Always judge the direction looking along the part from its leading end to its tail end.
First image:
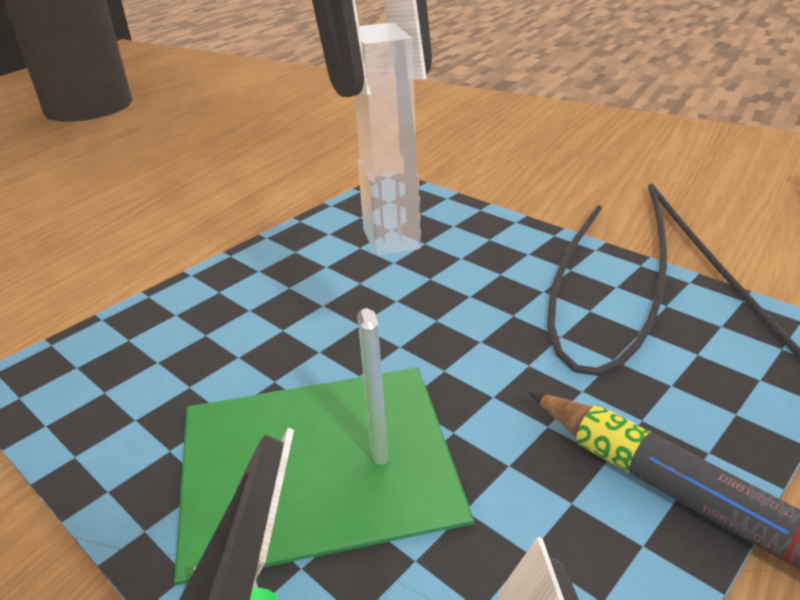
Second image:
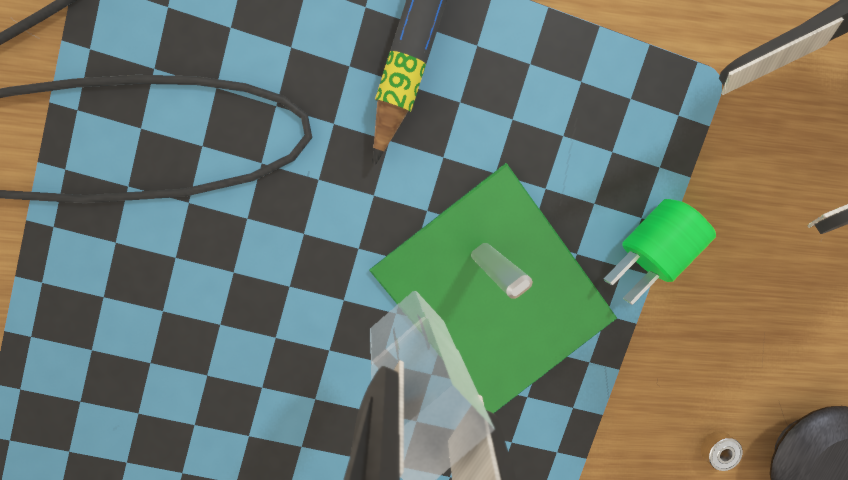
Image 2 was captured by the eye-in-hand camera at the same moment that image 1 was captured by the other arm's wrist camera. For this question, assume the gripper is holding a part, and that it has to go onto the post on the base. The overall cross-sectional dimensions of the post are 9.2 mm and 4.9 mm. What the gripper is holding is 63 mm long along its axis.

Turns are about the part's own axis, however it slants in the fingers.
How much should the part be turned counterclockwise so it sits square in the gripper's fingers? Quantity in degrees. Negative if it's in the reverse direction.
-22
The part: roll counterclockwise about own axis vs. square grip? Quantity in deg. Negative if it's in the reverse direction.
22
